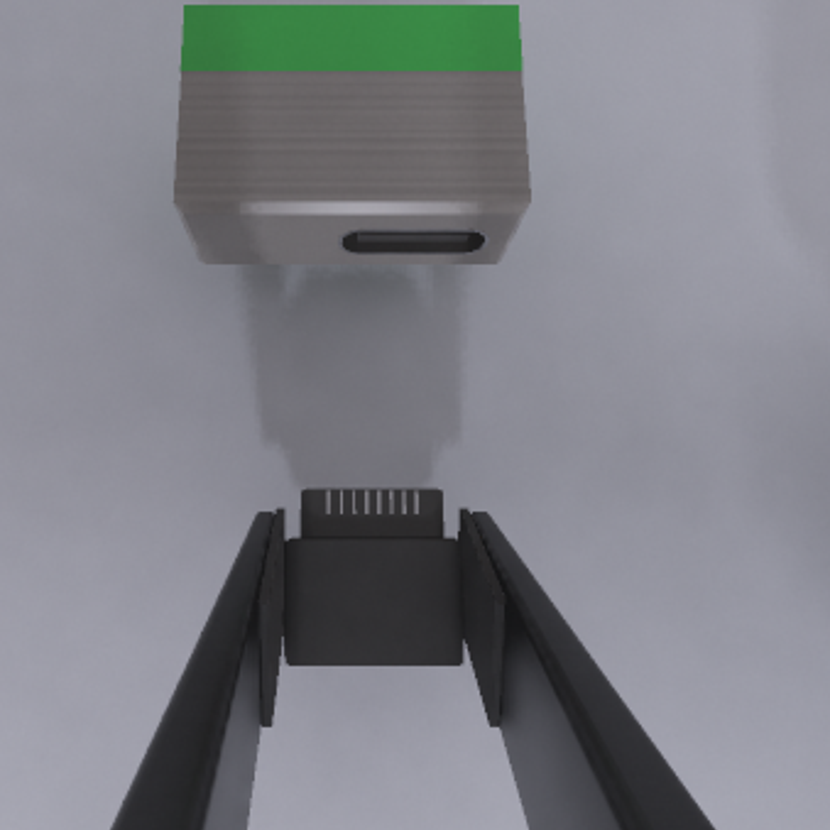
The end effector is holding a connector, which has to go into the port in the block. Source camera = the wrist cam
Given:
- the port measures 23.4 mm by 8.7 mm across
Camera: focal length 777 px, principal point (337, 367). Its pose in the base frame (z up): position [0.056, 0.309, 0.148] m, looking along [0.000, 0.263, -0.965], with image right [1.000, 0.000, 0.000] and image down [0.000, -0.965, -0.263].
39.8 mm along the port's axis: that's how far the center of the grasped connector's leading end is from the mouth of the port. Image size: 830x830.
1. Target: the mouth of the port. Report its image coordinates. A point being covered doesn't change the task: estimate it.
(413, 242)

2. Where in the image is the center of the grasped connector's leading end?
(371, 490)

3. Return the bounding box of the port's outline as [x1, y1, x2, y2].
[342, 230, 484, 253]

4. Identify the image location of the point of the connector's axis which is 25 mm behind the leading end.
(373, 656)

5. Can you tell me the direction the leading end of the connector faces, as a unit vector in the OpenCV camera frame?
[0.00, -0.96, 0.26]

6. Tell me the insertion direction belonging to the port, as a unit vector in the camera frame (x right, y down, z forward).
[0.00, -0.96, 0.26]

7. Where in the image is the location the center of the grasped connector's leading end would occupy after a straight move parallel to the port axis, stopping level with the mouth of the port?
(368, 260)

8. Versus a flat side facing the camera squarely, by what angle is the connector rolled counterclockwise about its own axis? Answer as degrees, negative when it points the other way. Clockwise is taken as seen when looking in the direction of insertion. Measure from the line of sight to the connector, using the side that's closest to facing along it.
-2

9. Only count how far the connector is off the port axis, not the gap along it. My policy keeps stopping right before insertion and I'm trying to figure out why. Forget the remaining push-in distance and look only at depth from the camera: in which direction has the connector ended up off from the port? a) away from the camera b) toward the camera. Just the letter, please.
a

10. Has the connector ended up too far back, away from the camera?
Yes

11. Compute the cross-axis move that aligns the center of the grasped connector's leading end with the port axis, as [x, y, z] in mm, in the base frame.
[7.0, 0.0, 7.5]

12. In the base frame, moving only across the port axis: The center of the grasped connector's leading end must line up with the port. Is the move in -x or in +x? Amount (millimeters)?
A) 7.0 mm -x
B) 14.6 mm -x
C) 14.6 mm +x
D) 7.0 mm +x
D

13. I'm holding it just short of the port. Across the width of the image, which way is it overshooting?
To the left.

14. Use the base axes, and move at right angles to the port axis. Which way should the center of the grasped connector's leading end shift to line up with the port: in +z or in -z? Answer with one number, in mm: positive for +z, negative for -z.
7.5

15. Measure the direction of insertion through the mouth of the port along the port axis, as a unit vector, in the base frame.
[0.00, 1.00, 0.00]

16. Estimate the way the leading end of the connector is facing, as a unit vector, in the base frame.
[0.00, 1.00, 0.00]
